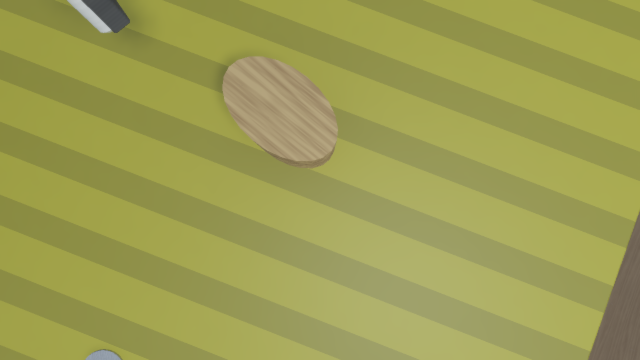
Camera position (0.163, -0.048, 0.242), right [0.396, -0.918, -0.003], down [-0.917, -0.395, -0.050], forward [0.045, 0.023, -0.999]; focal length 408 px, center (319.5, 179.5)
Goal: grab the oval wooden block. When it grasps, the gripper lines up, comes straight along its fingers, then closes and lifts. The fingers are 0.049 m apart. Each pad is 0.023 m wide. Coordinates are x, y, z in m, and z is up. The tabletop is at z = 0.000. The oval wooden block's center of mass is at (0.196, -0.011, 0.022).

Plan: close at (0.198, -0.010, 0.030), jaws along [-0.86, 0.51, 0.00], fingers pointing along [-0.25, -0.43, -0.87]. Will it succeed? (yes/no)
yes
